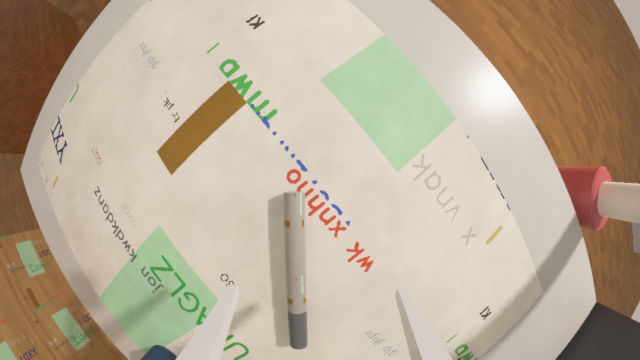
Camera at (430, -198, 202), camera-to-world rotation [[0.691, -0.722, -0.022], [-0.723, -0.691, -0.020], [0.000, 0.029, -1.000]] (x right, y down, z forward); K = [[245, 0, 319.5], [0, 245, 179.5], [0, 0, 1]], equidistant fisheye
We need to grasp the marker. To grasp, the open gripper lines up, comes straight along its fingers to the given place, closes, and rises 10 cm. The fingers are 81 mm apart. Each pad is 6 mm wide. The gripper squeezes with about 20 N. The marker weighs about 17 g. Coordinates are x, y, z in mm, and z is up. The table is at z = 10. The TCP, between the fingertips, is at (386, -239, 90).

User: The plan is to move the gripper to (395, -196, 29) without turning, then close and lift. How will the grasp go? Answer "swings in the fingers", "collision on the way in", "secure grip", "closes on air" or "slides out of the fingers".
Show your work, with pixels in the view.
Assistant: Open fingertips: (230, 203) and (339, 207)
Their height above the table: 19 mm
Way in: clear.
Between the pads: nothing. They close 2 mm short of it.
Answer: closes on air

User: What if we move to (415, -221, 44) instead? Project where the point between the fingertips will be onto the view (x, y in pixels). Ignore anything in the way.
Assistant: (329, 214)

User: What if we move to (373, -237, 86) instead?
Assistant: (297, 302)

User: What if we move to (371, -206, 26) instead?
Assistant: (272, 237)

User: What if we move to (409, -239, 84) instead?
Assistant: (349, 259)

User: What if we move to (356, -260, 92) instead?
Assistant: (308, 349)

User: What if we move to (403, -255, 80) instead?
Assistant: (361, 281)

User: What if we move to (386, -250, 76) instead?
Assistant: (331, 293)
